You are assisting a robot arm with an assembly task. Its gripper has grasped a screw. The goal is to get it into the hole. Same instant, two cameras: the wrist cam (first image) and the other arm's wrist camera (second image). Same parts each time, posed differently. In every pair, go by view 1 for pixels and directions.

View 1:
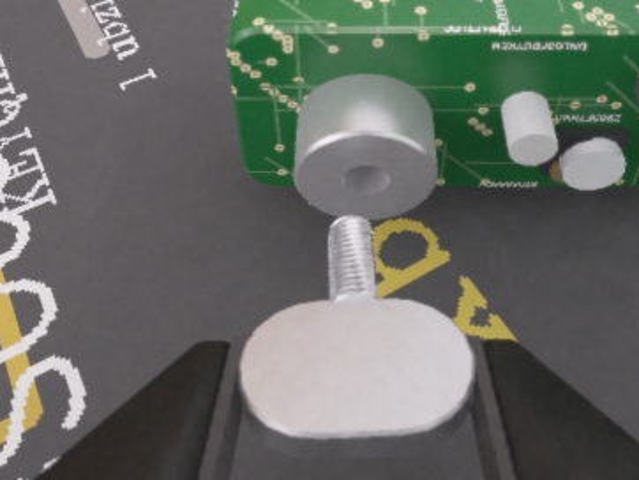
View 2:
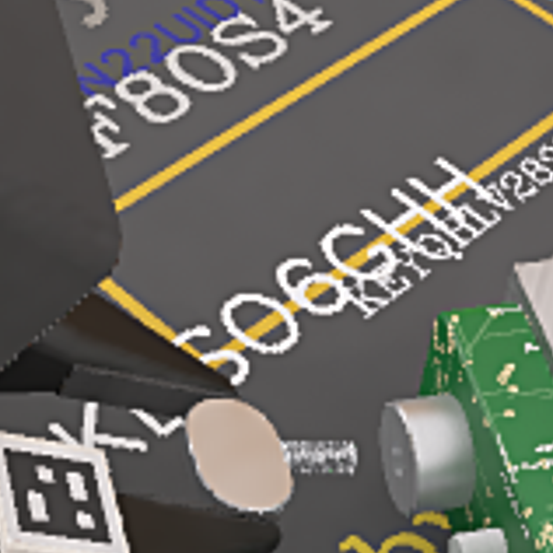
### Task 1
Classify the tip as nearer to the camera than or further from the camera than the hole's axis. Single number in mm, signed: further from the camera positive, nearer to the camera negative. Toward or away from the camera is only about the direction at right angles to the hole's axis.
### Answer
0.2

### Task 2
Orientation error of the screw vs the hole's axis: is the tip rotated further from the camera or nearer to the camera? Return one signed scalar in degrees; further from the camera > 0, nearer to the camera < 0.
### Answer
15.4

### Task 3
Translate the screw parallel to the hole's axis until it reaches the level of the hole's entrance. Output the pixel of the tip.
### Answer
[350, 181]

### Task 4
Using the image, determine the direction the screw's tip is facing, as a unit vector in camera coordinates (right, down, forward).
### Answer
[-0.05, -0.47, 0.88]

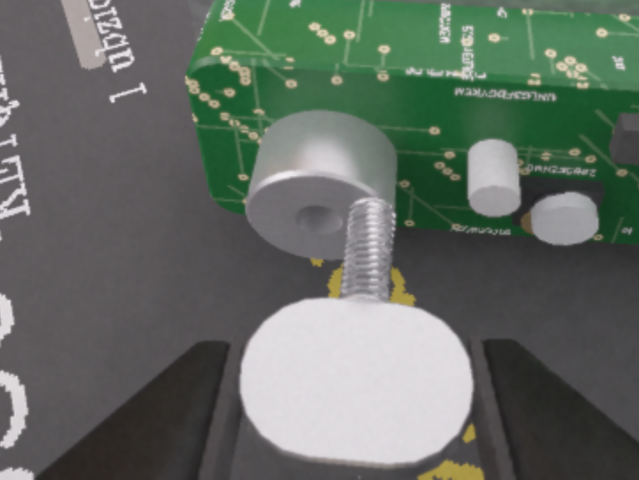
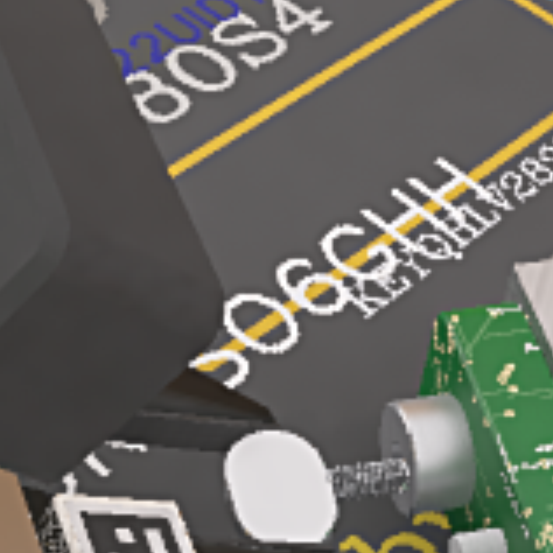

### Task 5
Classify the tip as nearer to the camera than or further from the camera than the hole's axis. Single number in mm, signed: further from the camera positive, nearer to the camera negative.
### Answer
-5.5

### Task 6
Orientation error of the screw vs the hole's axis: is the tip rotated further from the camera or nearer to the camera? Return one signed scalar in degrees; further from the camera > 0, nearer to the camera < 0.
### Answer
0.0

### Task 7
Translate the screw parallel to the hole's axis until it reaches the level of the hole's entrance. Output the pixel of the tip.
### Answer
[373, 197]

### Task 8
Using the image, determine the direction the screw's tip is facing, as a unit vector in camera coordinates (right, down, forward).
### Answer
[0.08, -0.68, 0.73]
